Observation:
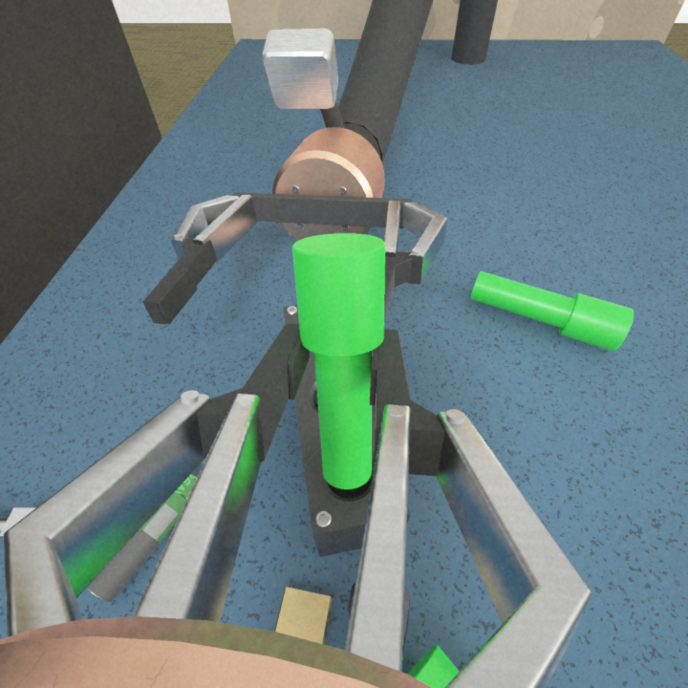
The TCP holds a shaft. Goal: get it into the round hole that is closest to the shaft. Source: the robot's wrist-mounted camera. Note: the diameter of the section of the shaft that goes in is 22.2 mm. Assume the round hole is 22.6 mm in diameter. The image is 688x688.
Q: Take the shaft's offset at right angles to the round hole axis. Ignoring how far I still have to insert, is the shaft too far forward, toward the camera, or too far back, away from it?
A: It's too far forward.
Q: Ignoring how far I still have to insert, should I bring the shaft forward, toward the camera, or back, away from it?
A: I should bring it back.
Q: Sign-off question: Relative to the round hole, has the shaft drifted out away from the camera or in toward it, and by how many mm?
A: In toward the camera, 1 mm
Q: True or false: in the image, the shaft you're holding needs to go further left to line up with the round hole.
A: False
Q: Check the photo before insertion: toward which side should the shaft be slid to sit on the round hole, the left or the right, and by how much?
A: The right, 1 mm
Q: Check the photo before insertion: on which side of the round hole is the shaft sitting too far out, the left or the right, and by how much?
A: The left, 1 mm
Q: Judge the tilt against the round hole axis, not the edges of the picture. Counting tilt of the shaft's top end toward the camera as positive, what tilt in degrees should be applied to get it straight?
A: 24°
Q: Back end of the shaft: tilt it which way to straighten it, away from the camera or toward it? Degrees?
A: Toward the camera, 24°
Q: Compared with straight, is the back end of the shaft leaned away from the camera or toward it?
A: Away from the camera
